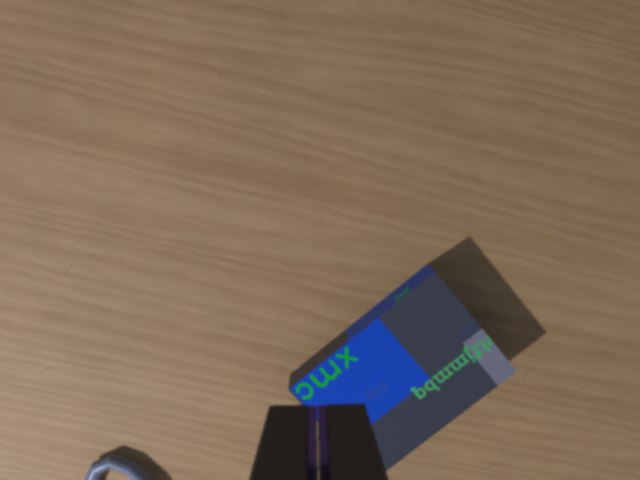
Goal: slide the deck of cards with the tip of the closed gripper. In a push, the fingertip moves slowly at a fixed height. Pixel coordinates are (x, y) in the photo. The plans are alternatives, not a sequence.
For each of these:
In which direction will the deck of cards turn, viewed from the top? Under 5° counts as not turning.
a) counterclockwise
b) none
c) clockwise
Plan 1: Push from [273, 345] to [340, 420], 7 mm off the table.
a
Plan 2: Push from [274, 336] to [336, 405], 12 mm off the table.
a
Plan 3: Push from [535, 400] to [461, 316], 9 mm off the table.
a
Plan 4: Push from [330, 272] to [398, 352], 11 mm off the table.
c
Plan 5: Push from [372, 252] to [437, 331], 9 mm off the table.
c
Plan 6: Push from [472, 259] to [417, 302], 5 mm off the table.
a
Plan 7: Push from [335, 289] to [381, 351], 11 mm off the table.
b
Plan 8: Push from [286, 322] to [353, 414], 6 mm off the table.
a
